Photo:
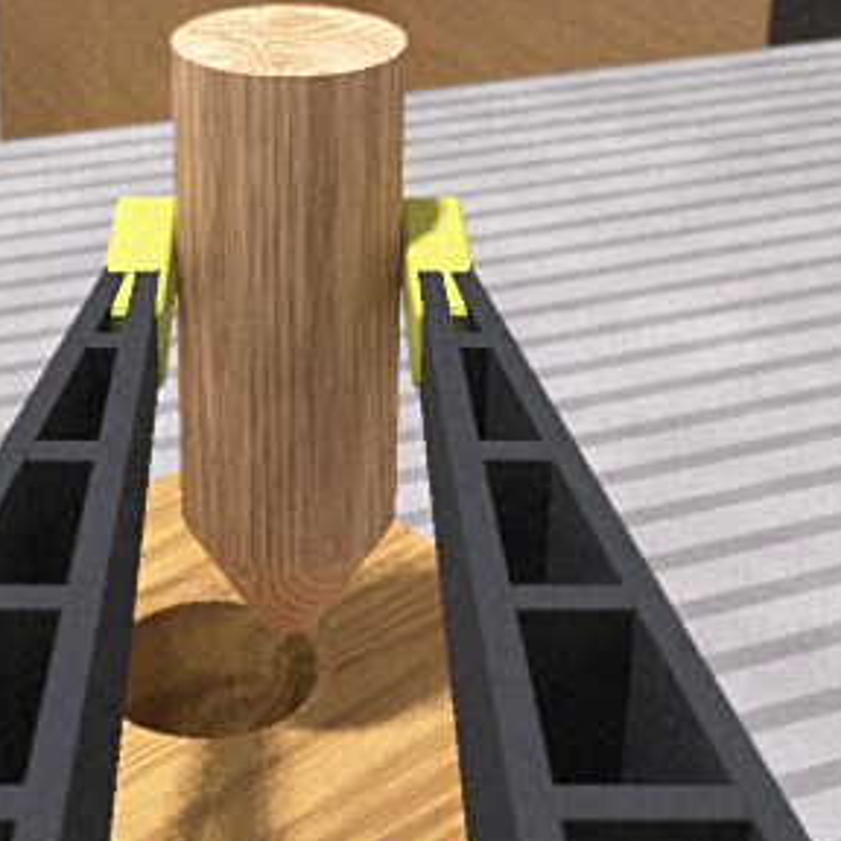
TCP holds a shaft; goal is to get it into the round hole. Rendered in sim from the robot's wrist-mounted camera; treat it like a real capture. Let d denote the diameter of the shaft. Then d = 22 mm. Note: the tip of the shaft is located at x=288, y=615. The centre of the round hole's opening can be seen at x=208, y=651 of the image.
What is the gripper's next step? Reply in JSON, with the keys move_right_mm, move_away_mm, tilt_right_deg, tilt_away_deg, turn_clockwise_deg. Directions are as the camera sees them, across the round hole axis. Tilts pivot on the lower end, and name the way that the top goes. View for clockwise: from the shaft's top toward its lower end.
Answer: {"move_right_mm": -8.5, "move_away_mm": 4.8, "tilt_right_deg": 0, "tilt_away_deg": 0, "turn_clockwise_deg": 0}
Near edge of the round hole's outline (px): x=206, y=725
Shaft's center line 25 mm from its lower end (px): x=288, y=401
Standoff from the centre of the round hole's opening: 8 mm
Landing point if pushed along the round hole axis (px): x=288, y=678
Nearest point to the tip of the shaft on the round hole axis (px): x=207, y=589
